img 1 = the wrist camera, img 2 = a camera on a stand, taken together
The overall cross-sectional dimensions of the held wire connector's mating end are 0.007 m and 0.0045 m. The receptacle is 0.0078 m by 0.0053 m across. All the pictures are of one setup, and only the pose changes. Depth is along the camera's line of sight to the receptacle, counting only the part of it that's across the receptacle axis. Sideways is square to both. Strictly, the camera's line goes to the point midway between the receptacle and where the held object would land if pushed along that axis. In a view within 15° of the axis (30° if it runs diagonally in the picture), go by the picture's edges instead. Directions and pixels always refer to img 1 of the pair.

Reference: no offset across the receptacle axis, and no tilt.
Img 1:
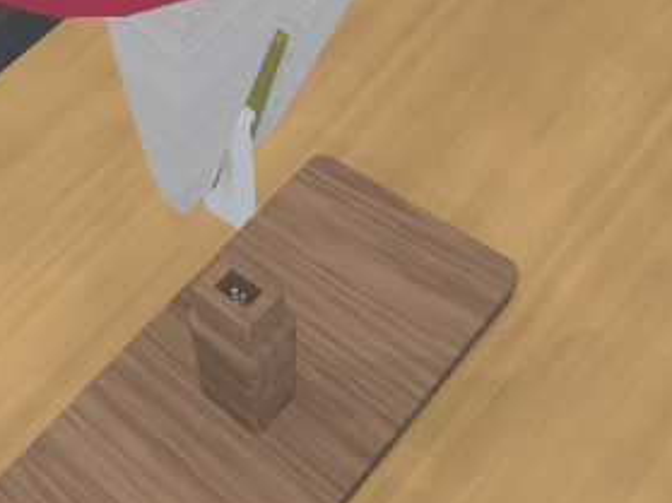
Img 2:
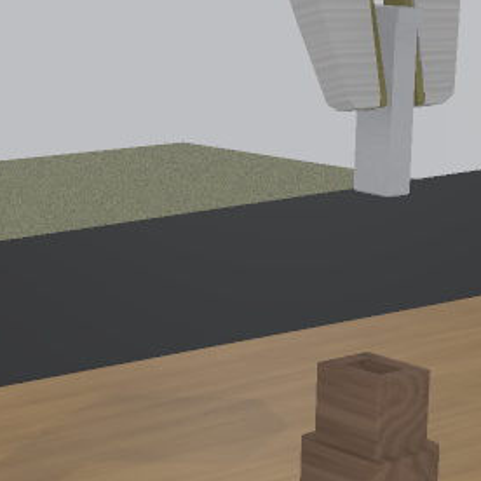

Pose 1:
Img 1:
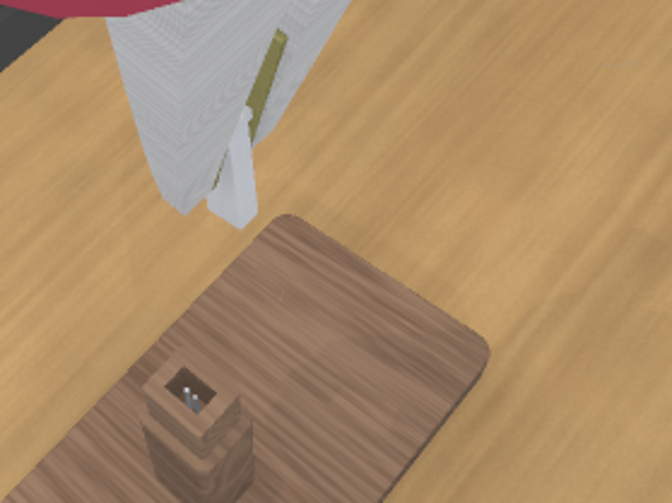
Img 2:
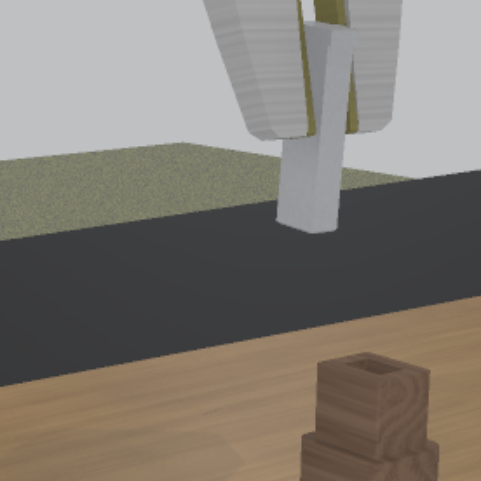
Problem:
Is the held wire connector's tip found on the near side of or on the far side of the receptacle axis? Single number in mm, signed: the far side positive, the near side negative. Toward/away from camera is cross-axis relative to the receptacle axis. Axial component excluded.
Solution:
+20.5

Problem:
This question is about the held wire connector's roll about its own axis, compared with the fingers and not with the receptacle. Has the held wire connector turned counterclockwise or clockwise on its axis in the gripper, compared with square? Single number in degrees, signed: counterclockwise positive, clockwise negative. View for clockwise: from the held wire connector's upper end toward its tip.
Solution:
0.0
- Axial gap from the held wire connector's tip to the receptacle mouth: 24.4 mm

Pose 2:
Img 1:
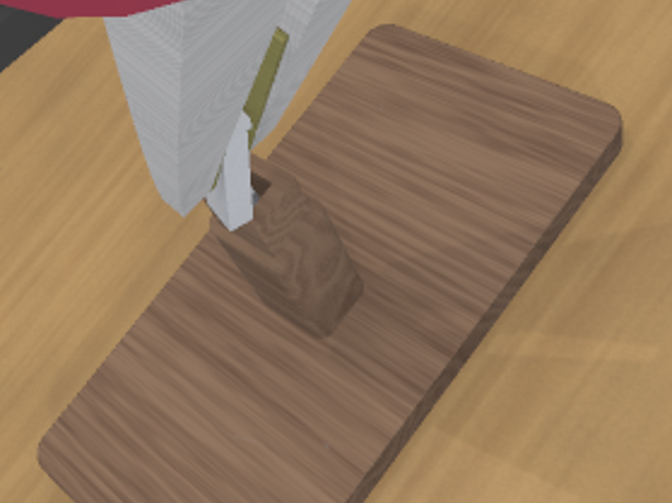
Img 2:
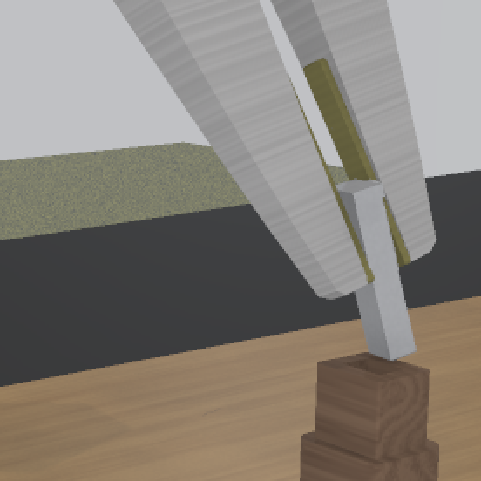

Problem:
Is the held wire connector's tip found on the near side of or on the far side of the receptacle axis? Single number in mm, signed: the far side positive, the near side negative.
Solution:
-3.5

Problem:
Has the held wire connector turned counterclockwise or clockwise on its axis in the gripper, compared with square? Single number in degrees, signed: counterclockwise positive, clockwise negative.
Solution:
-17.0
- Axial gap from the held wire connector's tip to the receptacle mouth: 0.9 mm

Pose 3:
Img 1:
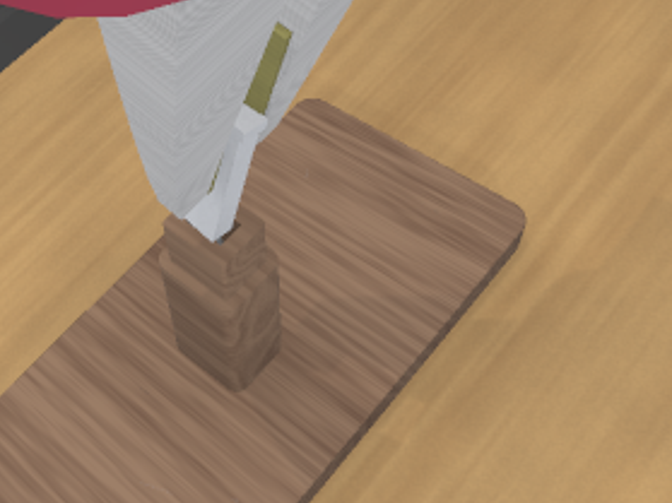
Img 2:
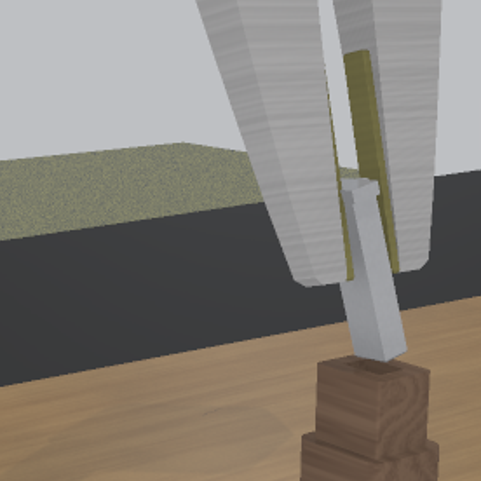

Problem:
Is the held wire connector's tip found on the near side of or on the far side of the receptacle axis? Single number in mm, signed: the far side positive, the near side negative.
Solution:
-1.1

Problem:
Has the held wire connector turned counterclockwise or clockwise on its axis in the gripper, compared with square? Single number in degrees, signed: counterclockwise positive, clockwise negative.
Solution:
-4.7
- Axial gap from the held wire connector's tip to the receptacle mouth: 1.6 mm
